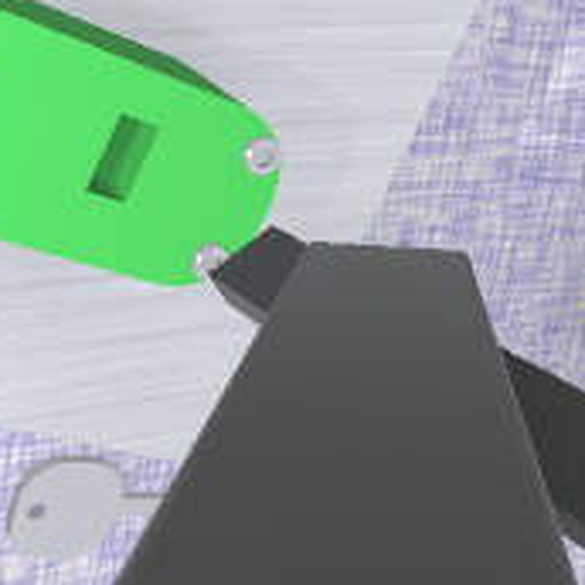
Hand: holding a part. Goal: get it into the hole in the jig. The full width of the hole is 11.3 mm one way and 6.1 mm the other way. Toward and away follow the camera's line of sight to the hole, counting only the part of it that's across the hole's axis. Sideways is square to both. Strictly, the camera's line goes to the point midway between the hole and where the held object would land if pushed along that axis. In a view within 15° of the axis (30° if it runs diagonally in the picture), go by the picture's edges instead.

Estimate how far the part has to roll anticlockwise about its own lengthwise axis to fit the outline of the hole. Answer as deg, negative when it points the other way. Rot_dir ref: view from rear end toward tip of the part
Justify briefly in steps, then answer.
Across its tip, its midline runs from (217, 288) to (281, 239)
Matched to the hole, that would run from (234, 301) to (264, 226)
So it's rolled about 34° clockwise
Answer: 34

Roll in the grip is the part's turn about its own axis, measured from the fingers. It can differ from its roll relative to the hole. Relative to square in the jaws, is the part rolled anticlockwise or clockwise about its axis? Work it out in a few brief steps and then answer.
Across its tip, its midline runs from (217, 288) to (281, 239)
Square in the fingers, that would run from (211, 272) to (286, 255)
So it's rolled about 26° anticlockwise
Answer: Anticlockwise

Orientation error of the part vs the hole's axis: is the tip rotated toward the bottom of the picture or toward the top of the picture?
Down

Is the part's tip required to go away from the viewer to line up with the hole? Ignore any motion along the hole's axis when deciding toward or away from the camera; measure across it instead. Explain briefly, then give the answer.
Tip at (249, 263), hole at (122, 158)
Gap along the axis ≈ 25.8 mm
Pushed straight in, it lands at (162, 187)
Its miss has a component of 48.5 px away from the viewer
Scale that way ≈ 6.47 px/mm
Offset = 48.5 / 6.47 = 7.5 mm
Answer: No

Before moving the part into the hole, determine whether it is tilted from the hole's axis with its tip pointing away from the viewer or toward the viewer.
Away
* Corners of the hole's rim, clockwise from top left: (121, 113), (160, 127), (124, 203), (85, 190)
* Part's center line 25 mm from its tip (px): (338, 318)
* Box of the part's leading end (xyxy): [207, 224, 290, 303]
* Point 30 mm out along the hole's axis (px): (223, 248)
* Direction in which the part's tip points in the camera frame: [-0.49, -0.22, 0.84]
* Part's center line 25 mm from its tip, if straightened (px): (352, 355)
